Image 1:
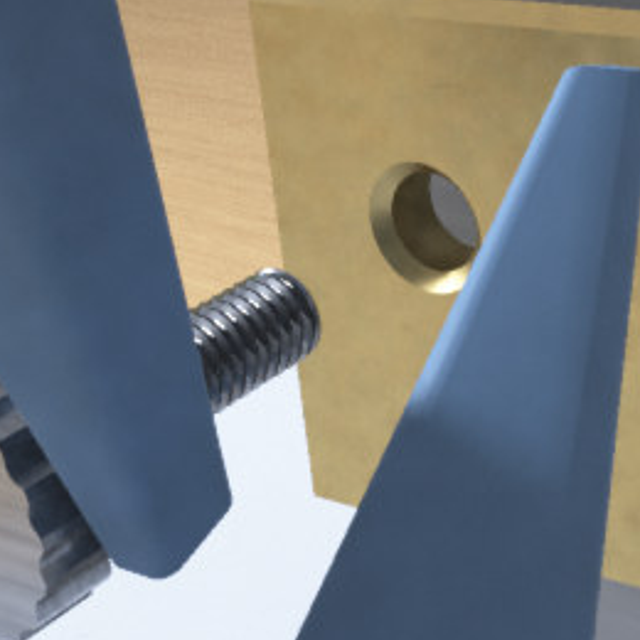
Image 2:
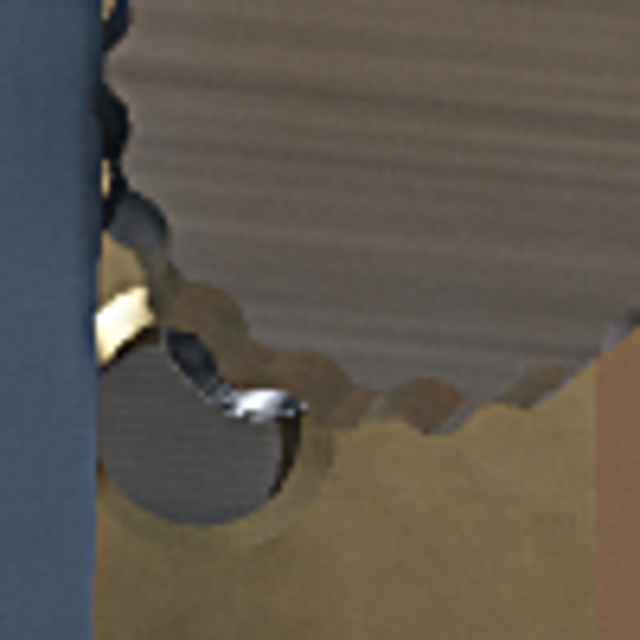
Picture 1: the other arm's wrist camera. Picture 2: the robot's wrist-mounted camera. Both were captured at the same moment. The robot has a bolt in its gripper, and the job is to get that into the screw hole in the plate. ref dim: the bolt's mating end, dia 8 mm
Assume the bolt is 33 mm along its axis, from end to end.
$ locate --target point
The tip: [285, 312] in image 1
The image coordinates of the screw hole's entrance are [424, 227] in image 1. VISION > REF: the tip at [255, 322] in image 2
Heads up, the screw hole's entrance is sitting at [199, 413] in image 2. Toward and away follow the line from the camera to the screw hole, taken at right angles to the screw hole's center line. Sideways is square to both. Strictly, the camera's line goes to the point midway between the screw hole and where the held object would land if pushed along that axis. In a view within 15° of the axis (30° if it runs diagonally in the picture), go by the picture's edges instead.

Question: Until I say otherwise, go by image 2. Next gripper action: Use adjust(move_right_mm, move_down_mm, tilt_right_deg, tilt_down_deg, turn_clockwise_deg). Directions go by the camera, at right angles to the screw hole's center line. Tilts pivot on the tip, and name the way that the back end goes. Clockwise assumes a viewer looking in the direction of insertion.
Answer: adjust(0.3, 0.0, 0, 0, 0)
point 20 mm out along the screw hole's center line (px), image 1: [270, 318]
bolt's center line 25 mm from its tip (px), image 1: [38, 459]
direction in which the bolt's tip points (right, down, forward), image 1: [0.51, -0.25, 0.82]
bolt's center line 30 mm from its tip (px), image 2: [401, 112]
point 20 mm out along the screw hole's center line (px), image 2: [269, 315]
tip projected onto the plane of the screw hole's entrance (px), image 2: [192, 413]
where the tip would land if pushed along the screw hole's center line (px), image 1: [426, 228]
